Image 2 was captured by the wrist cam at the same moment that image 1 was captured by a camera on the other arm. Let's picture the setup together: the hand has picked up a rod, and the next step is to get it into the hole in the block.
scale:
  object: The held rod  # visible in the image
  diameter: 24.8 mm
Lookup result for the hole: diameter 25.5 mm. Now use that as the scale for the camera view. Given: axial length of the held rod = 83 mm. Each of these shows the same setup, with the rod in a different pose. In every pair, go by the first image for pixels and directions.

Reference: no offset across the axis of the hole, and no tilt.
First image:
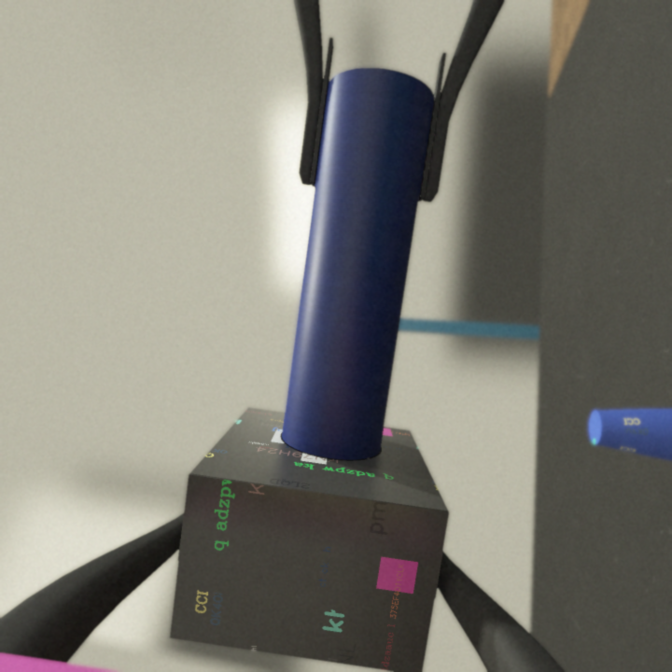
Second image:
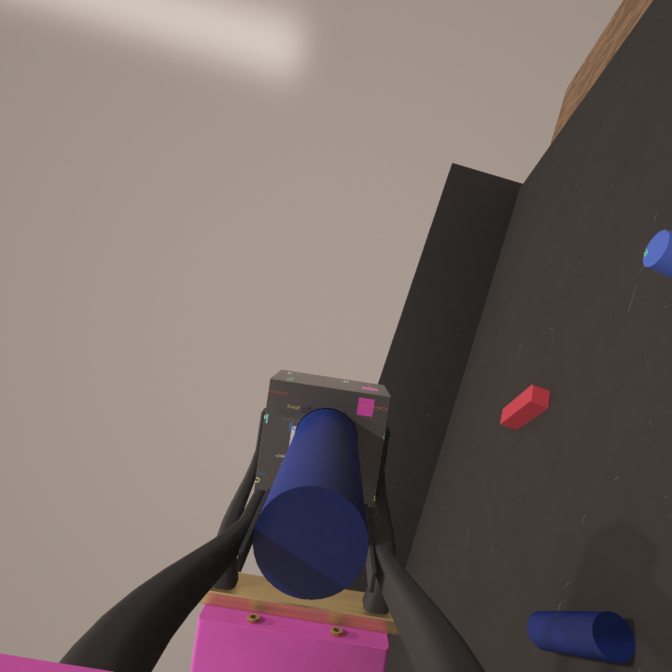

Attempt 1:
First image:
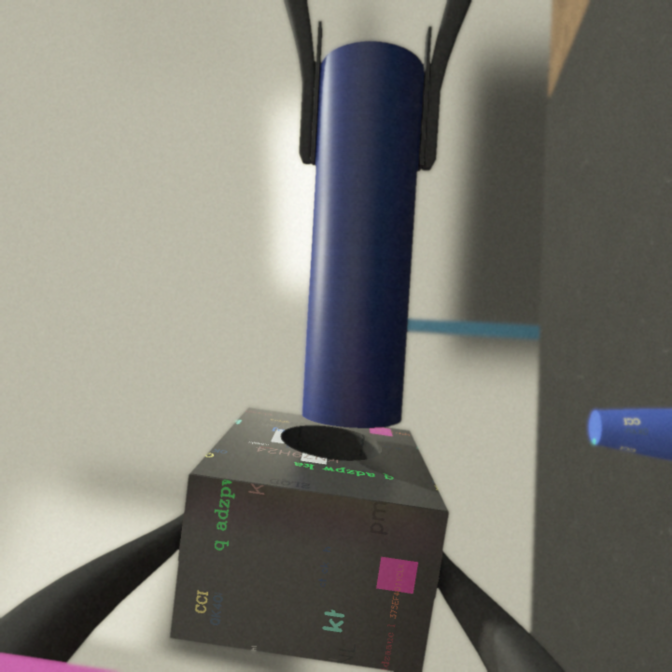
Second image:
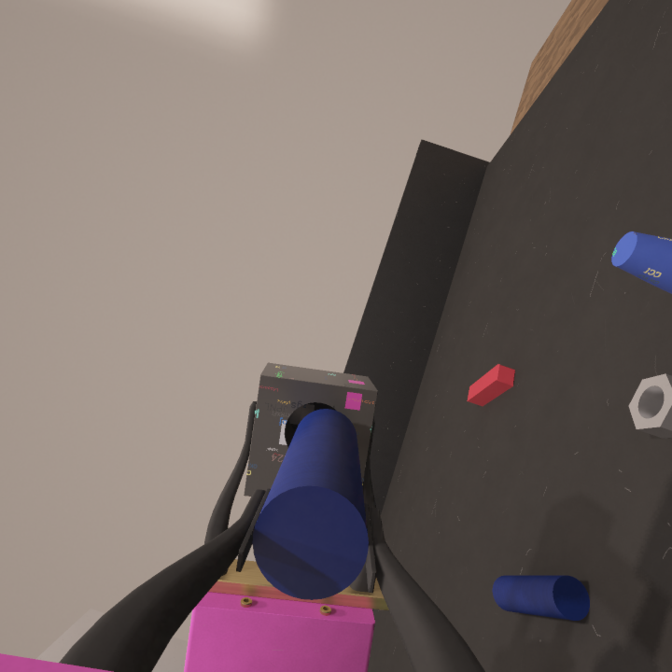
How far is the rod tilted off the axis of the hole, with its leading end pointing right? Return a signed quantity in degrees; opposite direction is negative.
+4.8
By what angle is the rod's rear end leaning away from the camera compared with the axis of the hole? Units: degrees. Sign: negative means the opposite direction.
+2.5
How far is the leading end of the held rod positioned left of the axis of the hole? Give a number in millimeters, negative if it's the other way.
-4.1
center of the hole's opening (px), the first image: (331, 441)
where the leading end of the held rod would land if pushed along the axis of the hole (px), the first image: (347, 443)
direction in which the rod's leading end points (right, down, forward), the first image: [-0.06, 1.00, 0.04]

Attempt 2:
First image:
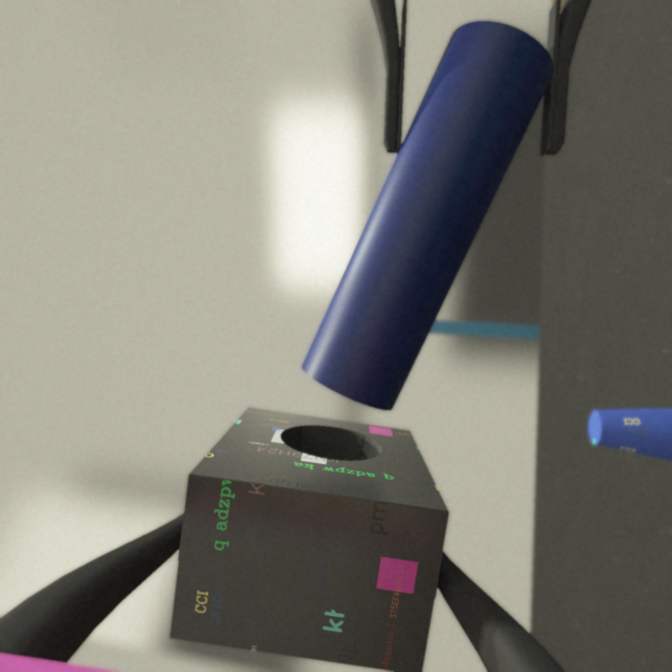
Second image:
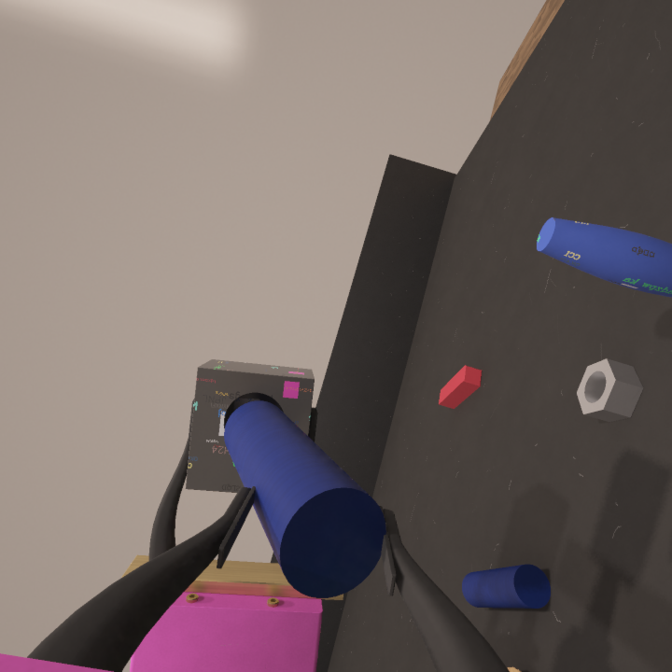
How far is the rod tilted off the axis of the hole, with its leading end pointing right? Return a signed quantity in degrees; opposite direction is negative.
-16.5
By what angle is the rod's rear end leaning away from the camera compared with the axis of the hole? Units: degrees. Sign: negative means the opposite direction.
-0.4
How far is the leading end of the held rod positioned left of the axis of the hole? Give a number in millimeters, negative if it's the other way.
-2.0
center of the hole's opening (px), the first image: (331, 441)
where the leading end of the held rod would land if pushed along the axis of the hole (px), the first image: (339, 442)
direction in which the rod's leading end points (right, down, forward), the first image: [-0.41, 0.90, 0.10]

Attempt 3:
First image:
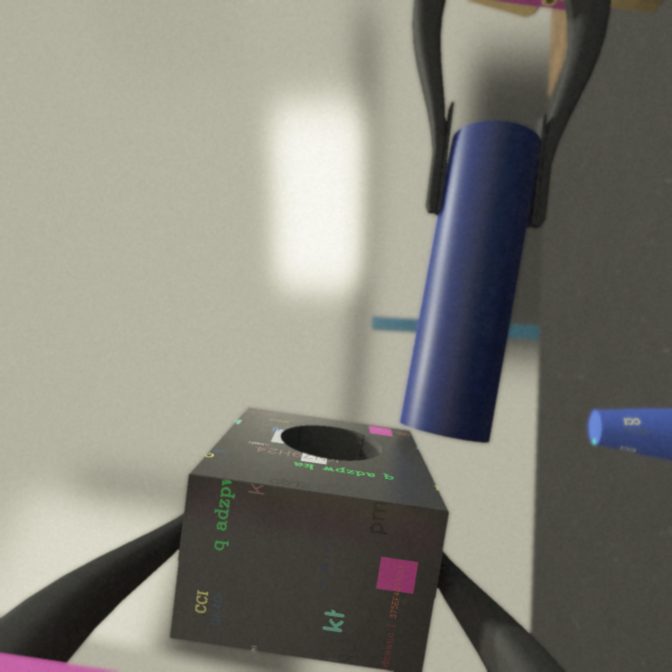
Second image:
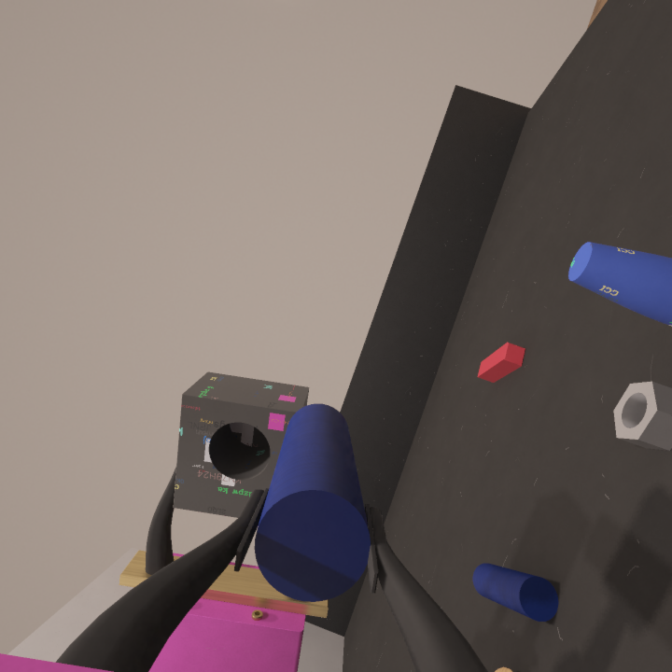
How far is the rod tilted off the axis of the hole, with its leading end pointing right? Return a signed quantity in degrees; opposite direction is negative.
-1.7
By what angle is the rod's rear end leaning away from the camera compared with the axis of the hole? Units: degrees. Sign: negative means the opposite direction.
+8.3
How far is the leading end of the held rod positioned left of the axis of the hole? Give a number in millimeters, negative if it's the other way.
-28.5
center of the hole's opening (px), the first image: (331, 441)
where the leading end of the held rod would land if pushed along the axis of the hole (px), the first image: (441, 441)
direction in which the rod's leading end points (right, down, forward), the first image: [-0.19, 0.98, -0.05]
